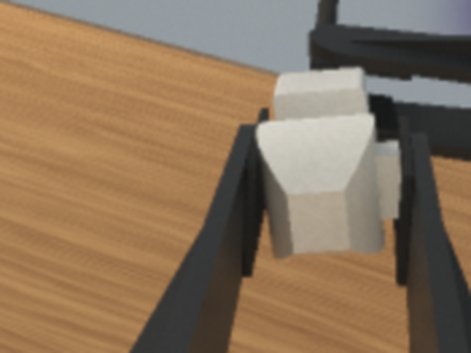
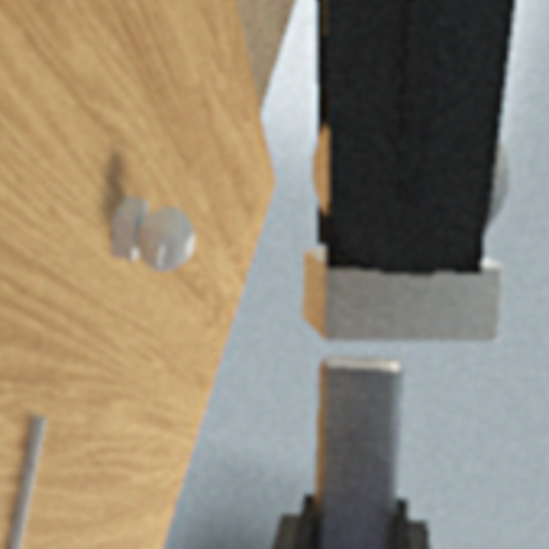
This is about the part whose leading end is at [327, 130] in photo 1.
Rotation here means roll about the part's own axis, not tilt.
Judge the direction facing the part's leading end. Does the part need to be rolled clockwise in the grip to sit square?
no

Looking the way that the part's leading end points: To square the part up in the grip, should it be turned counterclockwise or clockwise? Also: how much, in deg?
clockwise, 8°

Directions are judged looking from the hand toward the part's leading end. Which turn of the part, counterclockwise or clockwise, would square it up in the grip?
clockwise
